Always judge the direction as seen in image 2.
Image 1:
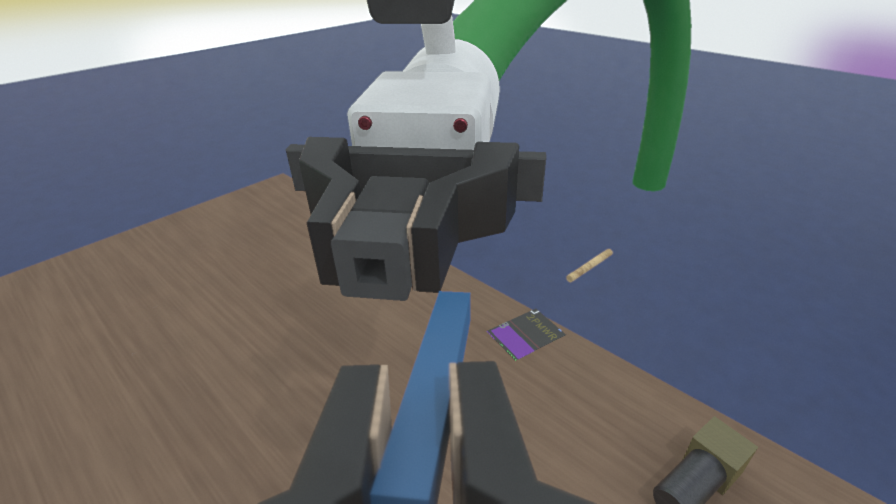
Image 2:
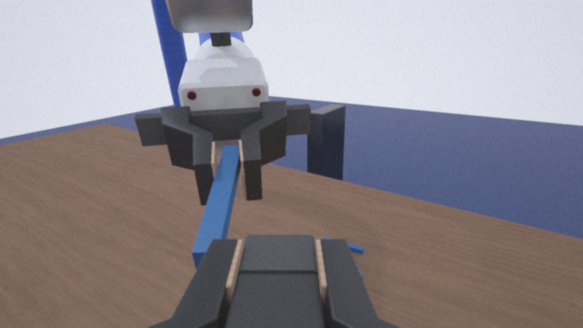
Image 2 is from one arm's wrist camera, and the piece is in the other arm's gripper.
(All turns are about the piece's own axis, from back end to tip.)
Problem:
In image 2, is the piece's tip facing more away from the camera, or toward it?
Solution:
Toward
